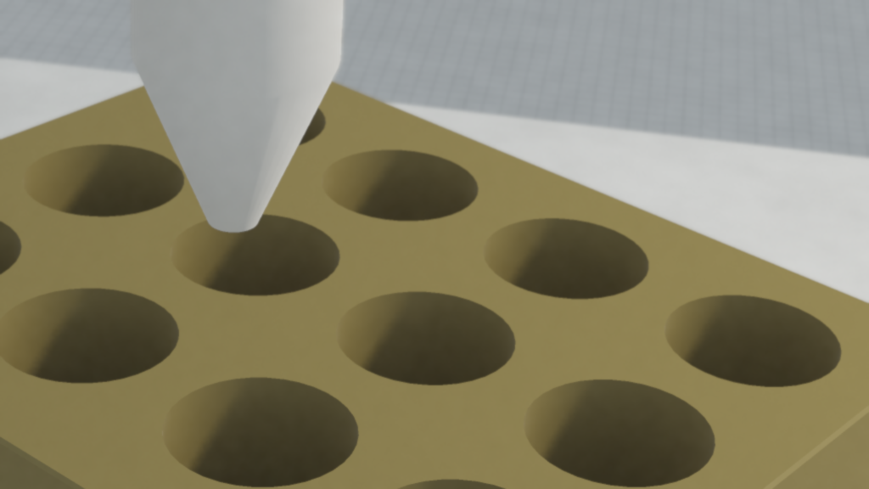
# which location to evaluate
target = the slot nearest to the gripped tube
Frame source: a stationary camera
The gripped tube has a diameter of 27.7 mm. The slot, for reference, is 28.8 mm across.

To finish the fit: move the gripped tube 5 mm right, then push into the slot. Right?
Yes. It's already straight, so go ahead.

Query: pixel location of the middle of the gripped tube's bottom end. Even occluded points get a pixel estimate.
(232, 220)

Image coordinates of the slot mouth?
(260, 430)

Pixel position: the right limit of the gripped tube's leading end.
(257, 221)

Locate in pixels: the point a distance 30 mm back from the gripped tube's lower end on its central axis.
(237, 19)

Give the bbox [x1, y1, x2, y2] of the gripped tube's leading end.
[208, 208, 257, 232]

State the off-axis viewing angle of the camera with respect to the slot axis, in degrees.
56 degrees

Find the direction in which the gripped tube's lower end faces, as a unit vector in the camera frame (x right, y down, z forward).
[-0.07, 0.88, 0.47]

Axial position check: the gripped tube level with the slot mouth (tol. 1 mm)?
no

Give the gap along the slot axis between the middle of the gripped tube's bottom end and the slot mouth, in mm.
35 mm

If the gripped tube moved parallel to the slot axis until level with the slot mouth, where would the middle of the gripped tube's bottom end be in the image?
(228, 429)
